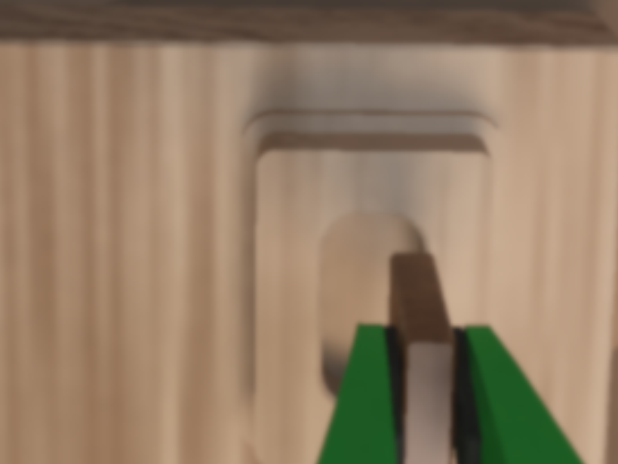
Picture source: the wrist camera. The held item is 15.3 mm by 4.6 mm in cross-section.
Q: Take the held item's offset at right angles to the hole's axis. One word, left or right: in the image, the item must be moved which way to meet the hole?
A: left
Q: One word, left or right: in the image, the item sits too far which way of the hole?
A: right
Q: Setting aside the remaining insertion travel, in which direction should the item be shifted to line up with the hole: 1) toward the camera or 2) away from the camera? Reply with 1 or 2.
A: 2
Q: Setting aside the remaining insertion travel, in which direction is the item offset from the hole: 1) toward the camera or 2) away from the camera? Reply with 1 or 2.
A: 1
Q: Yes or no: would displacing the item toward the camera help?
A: No
